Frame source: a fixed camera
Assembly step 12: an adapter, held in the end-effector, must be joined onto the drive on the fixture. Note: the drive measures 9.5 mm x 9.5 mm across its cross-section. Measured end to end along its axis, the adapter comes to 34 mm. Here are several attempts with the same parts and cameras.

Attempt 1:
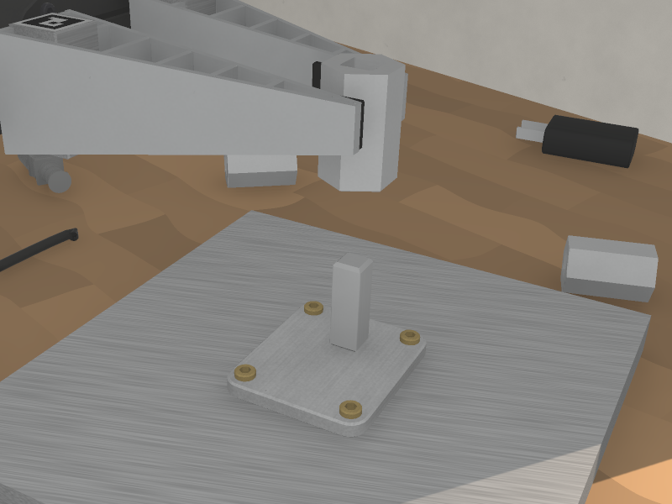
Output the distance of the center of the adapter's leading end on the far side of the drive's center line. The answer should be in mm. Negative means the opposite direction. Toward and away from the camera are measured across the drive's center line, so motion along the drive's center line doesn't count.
0.0
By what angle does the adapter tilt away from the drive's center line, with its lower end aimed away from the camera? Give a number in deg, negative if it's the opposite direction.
0
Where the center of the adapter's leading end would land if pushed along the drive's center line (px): (353, 260)

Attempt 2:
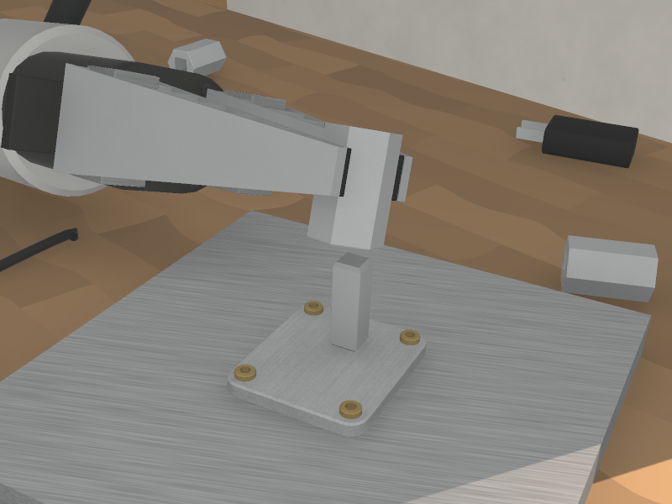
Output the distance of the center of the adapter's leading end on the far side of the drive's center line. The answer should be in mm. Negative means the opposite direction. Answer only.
-4.6
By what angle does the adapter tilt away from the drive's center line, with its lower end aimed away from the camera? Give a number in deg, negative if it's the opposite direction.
-20
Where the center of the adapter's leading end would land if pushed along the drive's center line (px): (344, 266)

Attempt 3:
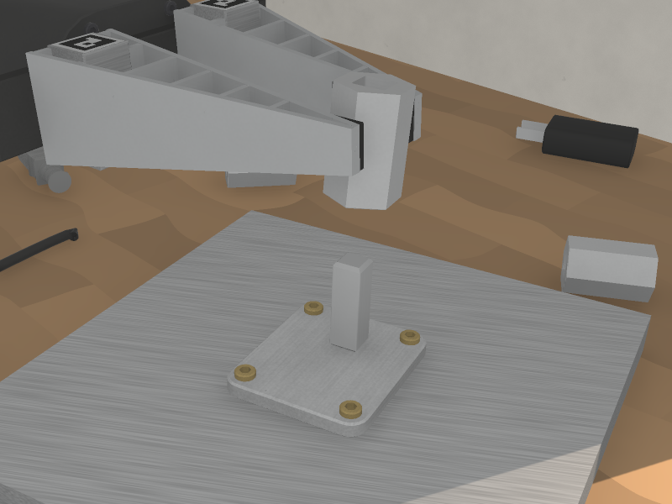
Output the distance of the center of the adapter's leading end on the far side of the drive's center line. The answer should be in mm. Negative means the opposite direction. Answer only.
-0.8
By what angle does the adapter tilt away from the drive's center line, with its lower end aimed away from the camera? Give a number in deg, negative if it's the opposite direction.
-1
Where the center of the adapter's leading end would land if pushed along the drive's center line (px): (358, 261)

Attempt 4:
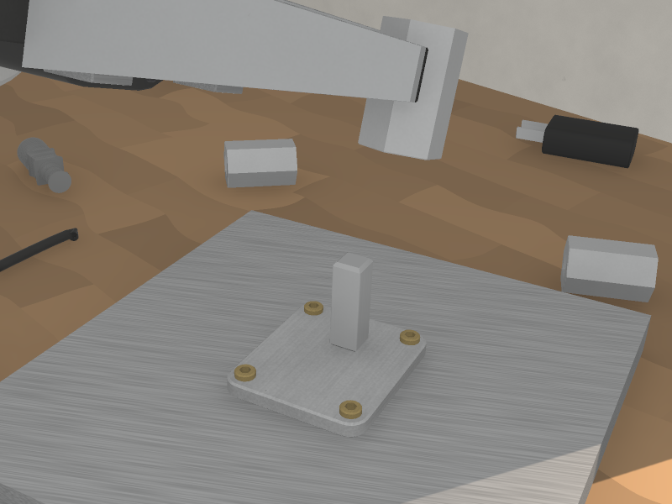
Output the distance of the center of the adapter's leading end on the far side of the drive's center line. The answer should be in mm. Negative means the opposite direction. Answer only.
-13.5
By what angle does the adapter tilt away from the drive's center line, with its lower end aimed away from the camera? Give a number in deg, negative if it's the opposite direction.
-16
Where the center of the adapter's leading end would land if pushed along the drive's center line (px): (389, 284)

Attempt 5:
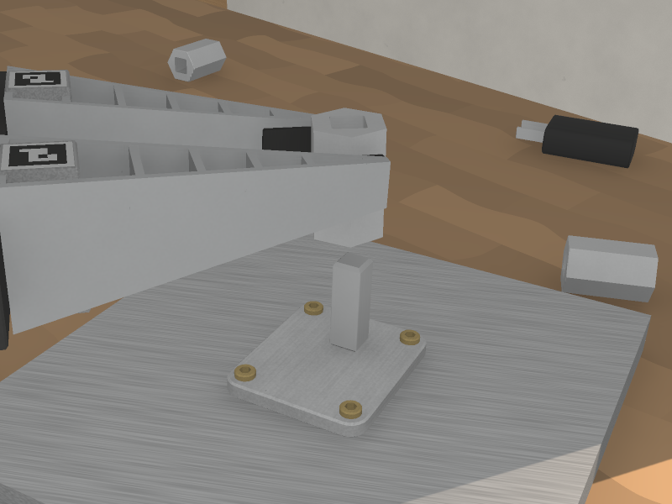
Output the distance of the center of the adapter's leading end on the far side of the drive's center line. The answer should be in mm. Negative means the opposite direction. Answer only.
-2.7
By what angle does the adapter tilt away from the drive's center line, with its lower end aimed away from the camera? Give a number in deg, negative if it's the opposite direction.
1
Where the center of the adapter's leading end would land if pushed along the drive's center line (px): (345, 263)

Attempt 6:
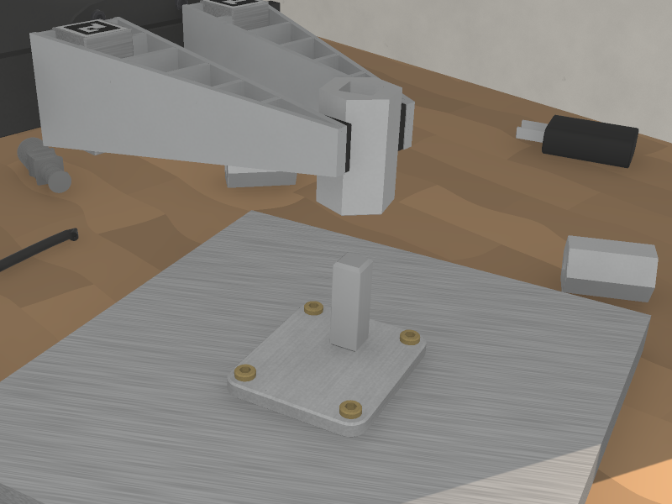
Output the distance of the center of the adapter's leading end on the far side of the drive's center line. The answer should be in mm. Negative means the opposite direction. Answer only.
-2.8
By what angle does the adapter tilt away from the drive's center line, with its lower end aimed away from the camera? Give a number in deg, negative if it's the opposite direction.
0
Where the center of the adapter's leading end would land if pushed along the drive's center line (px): (352, 264)

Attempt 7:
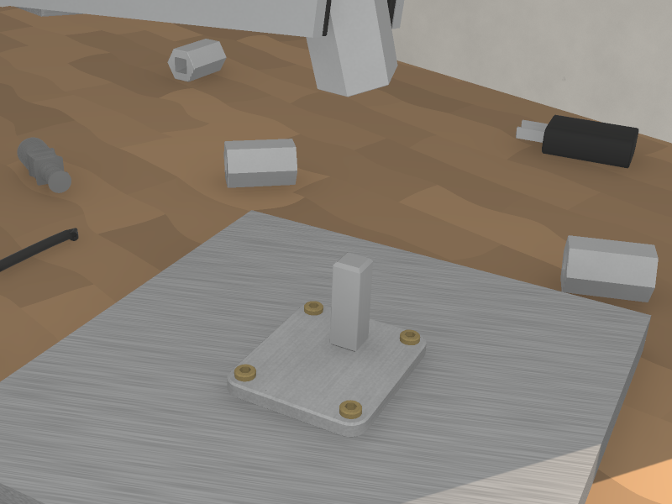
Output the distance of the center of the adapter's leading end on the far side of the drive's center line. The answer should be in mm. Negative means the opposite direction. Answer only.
-2.0
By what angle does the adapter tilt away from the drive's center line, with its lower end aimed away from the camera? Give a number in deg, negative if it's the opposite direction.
8
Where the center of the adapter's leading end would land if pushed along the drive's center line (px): (348, 262)

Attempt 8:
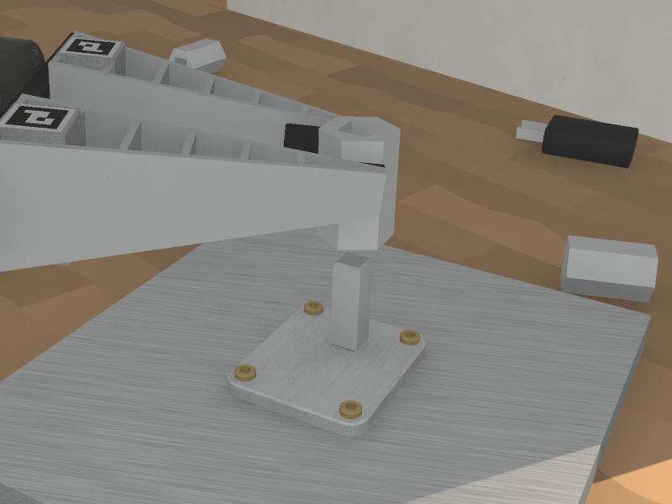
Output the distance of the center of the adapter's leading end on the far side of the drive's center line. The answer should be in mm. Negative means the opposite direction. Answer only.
-0.1
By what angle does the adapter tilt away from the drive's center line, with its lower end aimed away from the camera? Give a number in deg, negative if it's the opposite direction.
0
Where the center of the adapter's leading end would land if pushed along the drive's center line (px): (353, 260)
